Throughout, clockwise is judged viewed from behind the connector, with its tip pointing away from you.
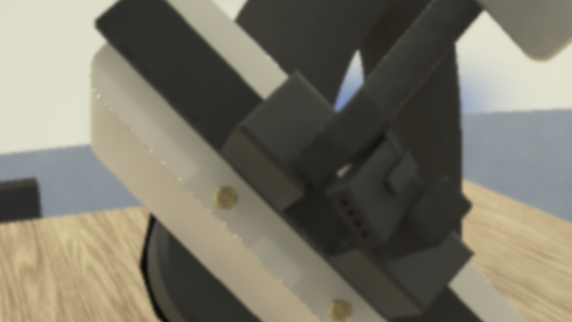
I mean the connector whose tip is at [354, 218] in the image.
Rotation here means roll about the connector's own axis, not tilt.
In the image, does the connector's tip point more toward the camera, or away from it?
toward
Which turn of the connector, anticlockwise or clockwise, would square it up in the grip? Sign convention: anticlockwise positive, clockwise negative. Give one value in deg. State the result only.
-15.3
